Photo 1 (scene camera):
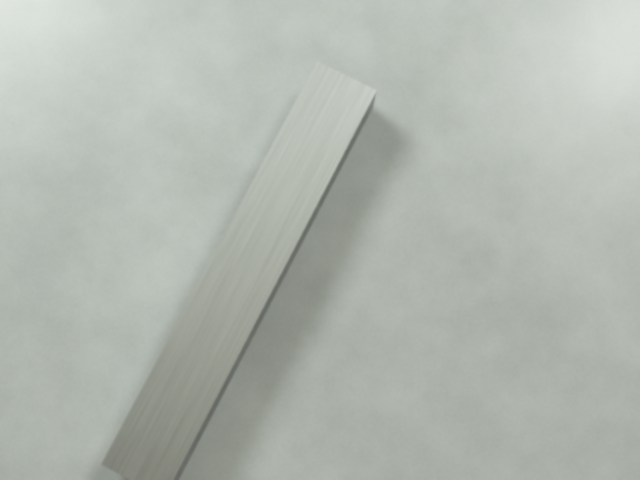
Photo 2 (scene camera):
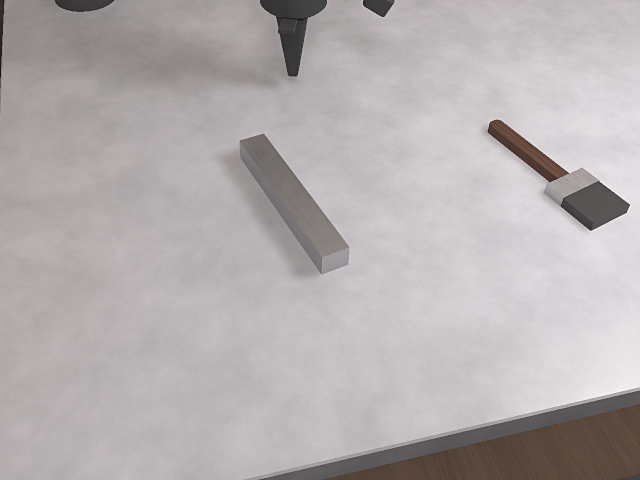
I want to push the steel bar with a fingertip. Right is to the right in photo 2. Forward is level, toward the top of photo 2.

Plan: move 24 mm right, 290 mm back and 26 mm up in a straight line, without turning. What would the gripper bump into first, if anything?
Nothing
